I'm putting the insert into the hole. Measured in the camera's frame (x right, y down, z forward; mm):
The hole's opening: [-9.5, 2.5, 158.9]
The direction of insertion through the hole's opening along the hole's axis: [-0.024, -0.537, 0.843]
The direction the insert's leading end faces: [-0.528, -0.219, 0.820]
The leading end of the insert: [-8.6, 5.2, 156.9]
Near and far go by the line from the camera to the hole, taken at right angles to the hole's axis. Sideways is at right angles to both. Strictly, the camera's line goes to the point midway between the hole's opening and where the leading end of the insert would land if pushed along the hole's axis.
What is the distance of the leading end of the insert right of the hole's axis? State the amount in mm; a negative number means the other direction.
0.9
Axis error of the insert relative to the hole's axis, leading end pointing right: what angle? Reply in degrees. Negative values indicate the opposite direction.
-29
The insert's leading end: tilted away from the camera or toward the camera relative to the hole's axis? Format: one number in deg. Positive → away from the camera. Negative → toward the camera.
19
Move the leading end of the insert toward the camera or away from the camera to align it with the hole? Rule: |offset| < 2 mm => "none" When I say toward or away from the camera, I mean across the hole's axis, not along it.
none
